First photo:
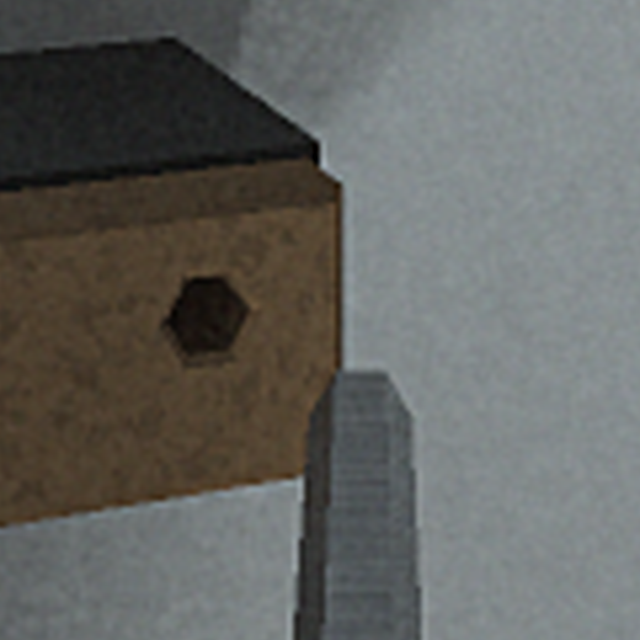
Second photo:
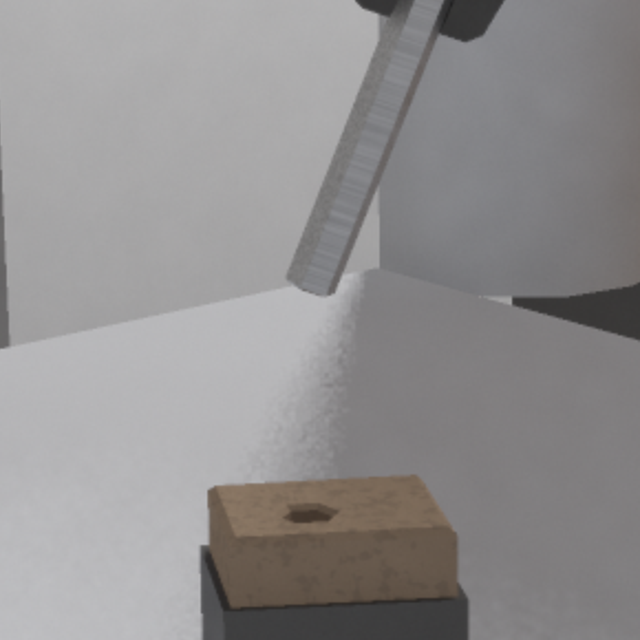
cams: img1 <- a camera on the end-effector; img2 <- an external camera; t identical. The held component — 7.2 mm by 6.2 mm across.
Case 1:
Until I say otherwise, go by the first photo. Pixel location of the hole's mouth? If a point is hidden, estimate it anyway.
[211, 317]

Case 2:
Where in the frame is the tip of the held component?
[360, 414]

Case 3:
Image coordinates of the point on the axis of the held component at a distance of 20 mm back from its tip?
[359, 534]

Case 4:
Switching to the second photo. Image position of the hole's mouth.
[307, 513]

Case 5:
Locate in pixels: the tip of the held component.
[308, 288]

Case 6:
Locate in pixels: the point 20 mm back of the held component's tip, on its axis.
[362, 153]

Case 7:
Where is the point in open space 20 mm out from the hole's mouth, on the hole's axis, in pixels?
[304, 378]

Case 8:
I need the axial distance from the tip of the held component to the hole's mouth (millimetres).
34.1

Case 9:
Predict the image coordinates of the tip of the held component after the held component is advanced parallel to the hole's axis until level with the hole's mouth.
[312, 523]

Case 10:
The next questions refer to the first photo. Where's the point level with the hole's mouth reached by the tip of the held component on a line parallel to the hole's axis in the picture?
[210, 266]

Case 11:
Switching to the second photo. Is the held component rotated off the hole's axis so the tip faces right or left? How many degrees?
22° left

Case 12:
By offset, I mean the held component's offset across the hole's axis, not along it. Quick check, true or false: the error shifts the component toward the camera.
True

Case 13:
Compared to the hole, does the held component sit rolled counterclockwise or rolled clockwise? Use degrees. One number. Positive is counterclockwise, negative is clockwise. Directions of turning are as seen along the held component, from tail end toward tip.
-1

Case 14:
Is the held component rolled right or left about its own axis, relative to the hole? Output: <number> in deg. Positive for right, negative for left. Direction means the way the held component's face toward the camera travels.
-1

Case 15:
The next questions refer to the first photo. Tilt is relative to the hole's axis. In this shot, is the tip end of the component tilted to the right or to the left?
It's tilted to the right.
